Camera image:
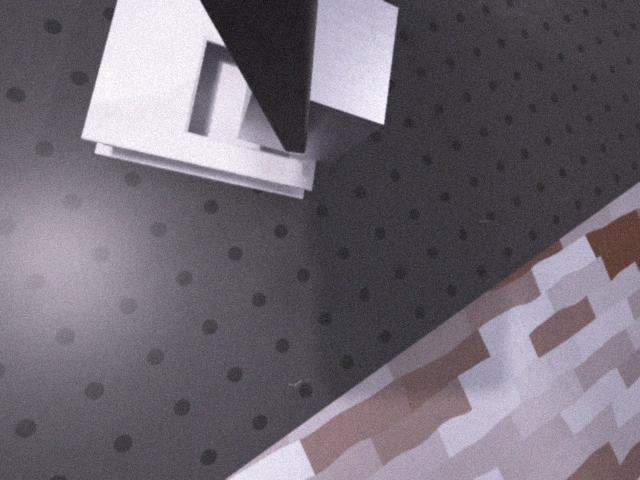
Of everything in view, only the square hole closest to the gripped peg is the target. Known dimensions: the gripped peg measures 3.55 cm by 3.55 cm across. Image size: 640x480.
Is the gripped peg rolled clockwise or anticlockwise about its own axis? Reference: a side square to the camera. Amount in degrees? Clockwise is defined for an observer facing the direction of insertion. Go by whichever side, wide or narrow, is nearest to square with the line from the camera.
20.3 deg anticlockwise

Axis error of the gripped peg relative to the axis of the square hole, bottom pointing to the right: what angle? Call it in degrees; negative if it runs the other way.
-2.9

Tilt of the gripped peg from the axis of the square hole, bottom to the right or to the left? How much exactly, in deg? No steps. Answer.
2.9 deg left
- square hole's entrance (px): (249, 98)
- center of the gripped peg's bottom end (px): (293, 106)
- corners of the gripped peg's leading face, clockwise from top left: (253, 46), (342, 78), (330, 164), (237, 138)
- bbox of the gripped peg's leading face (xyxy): [237, 46, 342, 164]
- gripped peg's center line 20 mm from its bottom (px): (310, 79)
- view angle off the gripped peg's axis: 29.6 deg
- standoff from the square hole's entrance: 5.2 mm
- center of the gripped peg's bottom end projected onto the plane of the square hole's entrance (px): (290, 113)
